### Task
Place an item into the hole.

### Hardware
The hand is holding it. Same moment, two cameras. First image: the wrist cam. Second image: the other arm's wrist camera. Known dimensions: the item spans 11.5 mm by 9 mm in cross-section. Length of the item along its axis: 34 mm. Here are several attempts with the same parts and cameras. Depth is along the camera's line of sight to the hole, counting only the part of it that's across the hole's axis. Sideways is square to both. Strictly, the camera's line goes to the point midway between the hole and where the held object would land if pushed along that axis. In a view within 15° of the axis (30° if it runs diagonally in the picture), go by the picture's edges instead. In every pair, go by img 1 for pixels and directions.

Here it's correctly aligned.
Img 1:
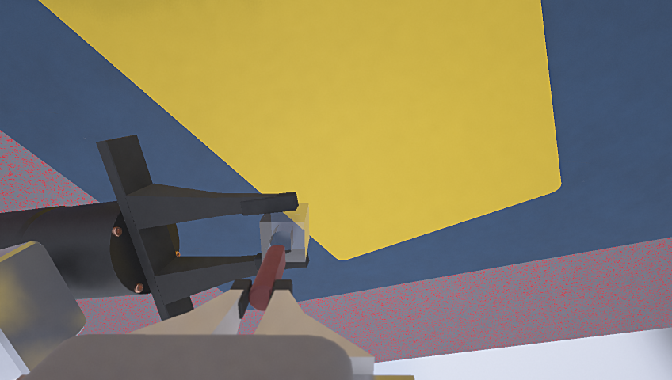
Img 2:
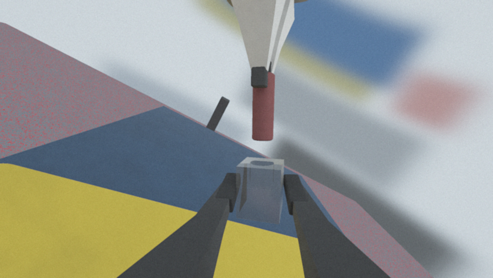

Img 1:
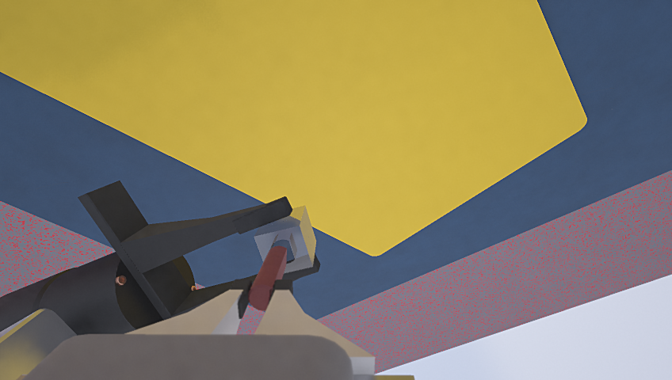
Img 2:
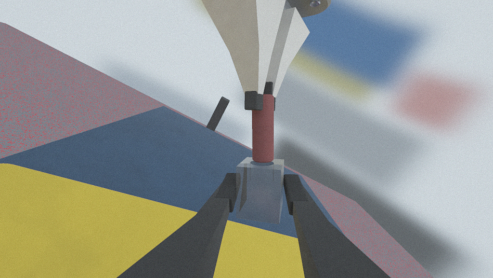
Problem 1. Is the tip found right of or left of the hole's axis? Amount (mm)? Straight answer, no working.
Left, 1 mm
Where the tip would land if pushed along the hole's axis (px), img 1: (280, 254)
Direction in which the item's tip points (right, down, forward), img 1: [0.01, -0.28, 0.96]

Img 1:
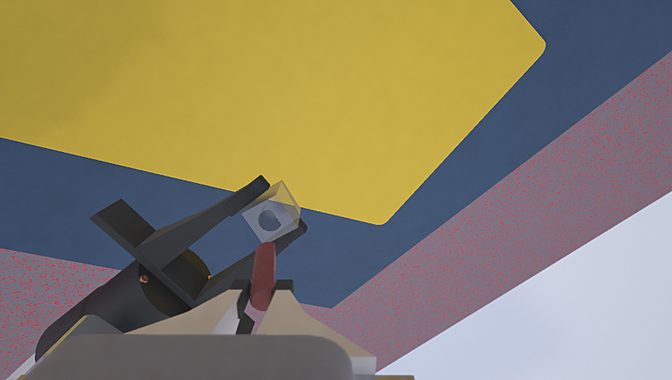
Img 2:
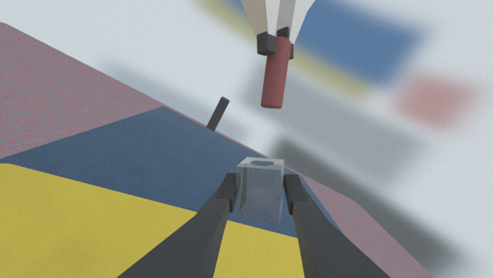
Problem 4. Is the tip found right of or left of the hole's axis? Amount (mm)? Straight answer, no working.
Right, 4 mm
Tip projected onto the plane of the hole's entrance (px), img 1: (276, 224)
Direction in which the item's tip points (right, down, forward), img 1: [-0.17, -0.37, 0.91]

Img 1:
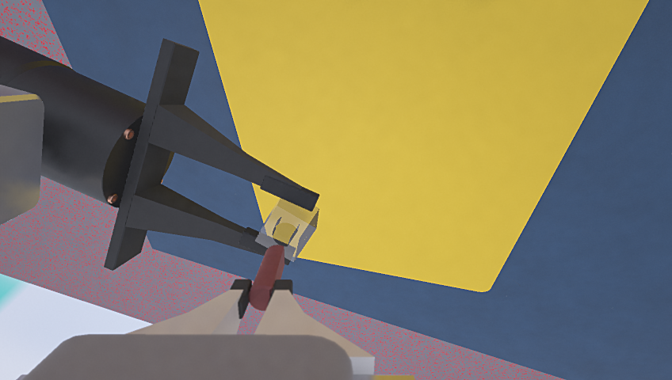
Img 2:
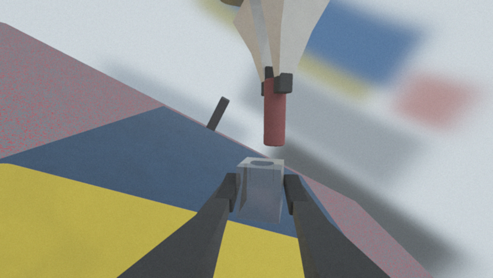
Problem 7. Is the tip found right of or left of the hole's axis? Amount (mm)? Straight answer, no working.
0 mm
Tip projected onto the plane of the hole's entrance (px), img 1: (281, 245)
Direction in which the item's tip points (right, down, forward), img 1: [-0.02, -0.31, 0.95]
